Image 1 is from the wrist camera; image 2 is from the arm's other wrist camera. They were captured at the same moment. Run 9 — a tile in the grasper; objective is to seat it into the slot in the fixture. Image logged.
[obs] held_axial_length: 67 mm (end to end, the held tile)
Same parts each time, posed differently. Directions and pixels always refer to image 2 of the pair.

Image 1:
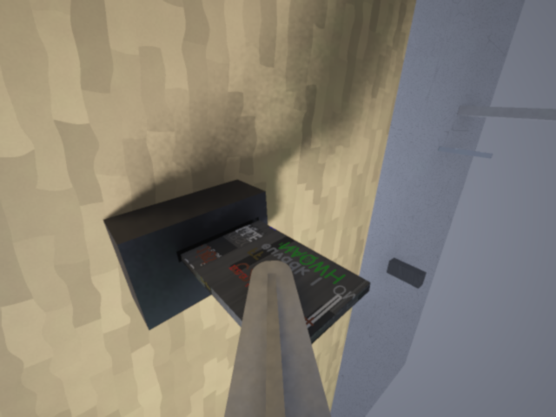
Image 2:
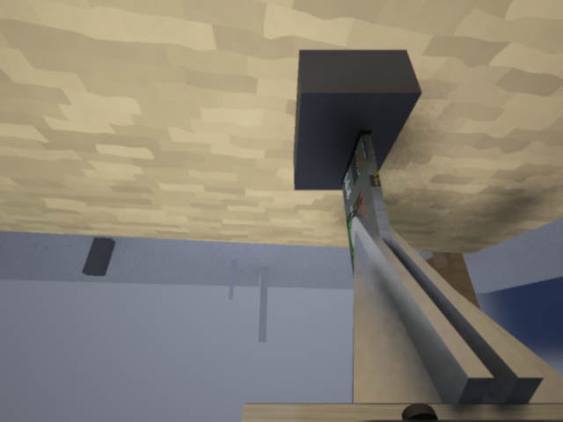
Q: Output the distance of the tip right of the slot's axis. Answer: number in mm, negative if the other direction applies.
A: 0.0
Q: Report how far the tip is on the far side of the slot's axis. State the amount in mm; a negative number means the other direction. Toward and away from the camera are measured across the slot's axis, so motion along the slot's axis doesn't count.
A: 0.0
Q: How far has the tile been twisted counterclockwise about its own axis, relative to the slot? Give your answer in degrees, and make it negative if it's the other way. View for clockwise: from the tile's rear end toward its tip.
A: 0
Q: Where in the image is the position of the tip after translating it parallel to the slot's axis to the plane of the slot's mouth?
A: [353, 161]
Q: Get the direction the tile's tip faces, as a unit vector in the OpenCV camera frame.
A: [0.00, -0.89, 0.46]

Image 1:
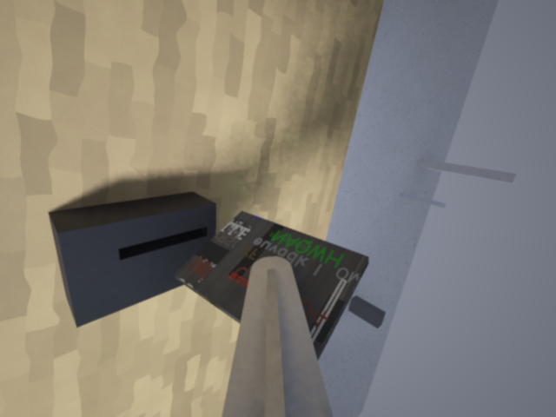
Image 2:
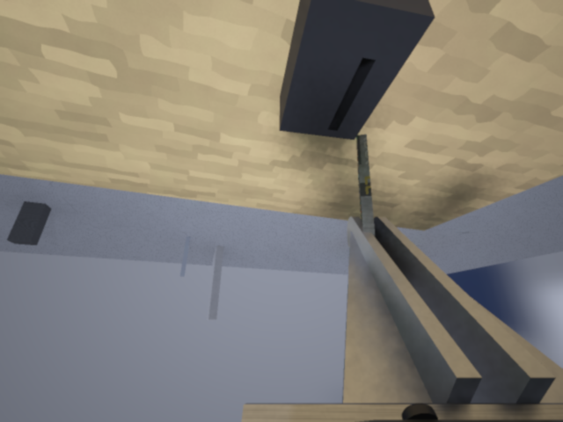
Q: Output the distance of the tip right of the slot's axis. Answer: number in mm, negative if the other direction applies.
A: +2.8
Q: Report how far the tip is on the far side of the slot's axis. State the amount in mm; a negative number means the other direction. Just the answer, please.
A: +12.4
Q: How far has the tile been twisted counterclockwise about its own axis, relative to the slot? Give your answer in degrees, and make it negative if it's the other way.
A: +26
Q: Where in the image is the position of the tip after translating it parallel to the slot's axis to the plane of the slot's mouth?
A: [355, 115]
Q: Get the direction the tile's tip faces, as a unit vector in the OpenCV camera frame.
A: [0.02, -0.96, 0.28]

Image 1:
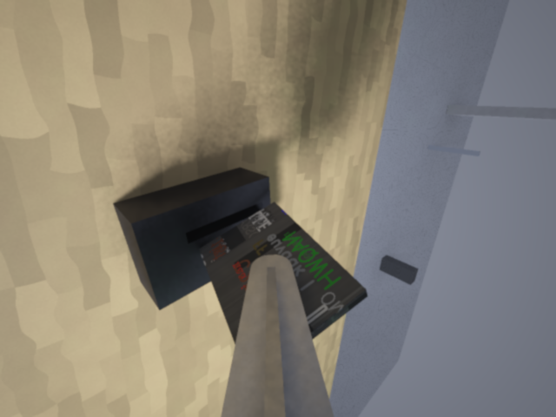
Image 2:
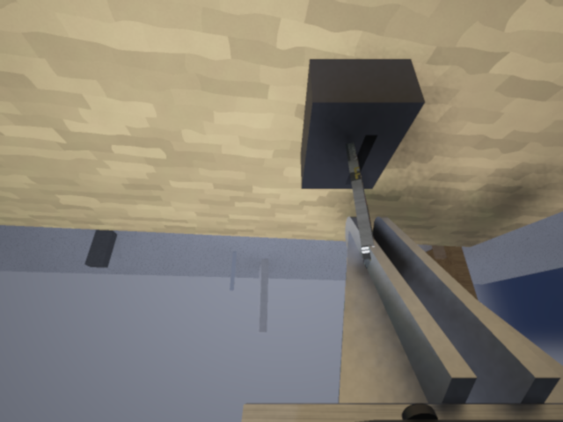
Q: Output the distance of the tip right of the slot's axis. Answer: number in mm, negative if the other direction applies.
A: -2.2
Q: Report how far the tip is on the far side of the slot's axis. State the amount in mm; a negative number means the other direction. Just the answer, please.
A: +0.9
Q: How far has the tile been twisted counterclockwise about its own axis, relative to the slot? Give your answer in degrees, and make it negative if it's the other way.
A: +22
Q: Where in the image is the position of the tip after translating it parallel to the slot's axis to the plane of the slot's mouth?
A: [355, 164]
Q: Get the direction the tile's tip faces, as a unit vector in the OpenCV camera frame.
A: [0.07, -0.74, 0.67]

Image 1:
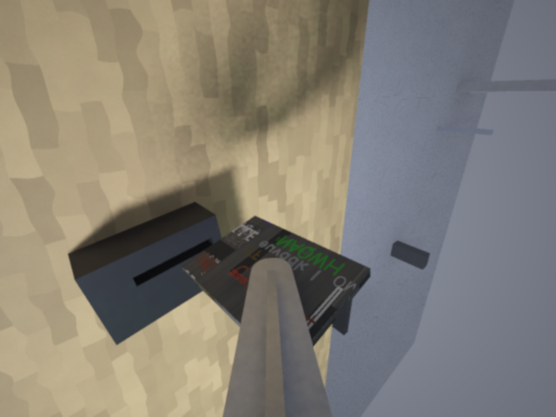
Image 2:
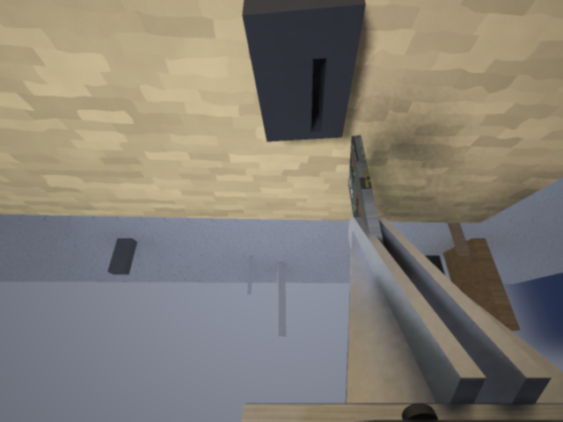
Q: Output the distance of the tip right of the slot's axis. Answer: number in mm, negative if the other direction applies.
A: +14.0
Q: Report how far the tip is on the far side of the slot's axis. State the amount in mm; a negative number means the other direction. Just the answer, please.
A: +19.6
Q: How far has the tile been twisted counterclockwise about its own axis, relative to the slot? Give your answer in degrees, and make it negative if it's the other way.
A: +6
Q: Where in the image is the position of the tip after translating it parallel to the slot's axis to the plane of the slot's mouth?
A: [346, 122]
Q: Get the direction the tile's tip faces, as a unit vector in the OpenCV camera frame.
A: [-0.03, -0.90, 0.43]

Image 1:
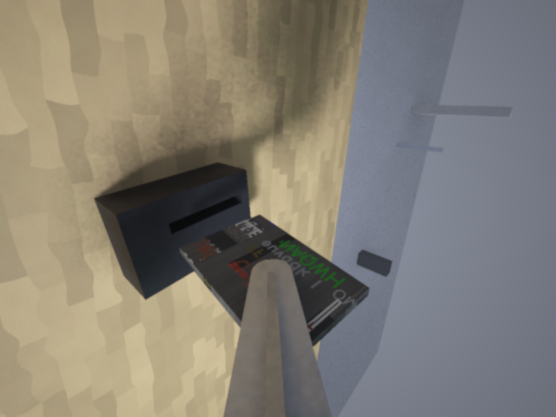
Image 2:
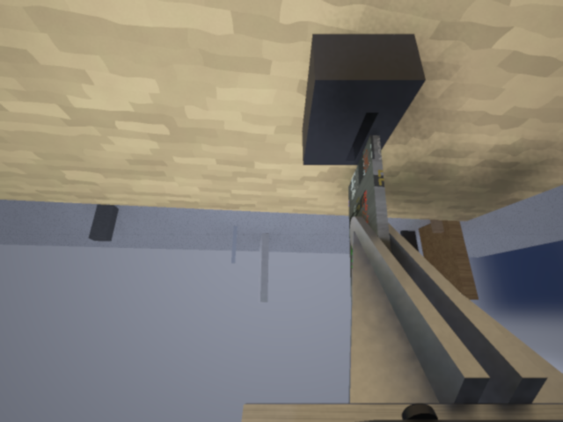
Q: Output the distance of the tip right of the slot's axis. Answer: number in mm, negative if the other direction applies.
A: -0.5
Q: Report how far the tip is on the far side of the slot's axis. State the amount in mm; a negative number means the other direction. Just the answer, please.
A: -6.6
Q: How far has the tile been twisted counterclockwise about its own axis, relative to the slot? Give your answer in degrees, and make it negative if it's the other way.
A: 0
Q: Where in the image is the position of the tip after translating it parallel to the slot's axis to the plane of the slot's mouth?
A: [357, 133]
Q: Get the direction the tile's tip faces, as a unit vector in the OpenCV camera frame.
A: [0.10, -0.88, 0.46]

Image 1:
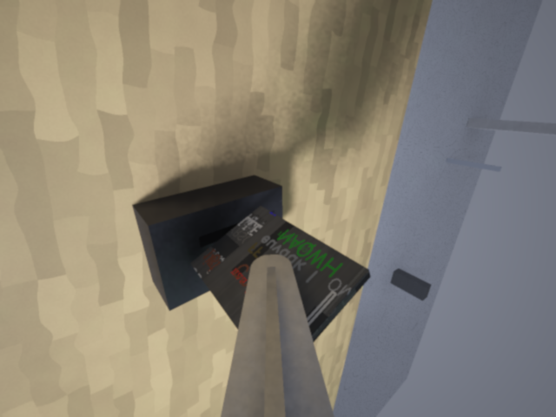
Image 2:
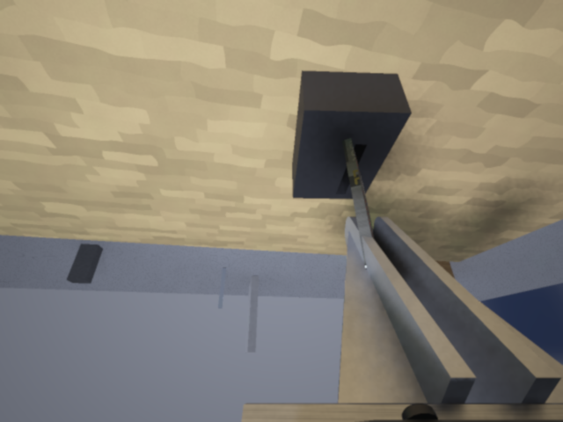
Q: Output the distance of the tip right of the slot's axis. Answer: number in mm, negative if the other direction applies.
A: +3.1
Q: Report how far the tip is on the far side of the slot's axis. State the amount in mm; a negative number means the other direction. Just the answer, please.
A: -8.3
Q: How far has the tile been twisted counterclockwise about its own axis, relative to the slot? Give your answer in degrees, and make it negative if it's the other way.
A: +25
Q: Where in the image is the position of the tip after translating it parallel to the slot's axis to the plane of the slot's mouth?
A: [353, 162]
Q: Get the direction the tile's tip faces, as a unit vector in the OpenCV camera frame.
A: [-0.01, -0.84, 0.54]
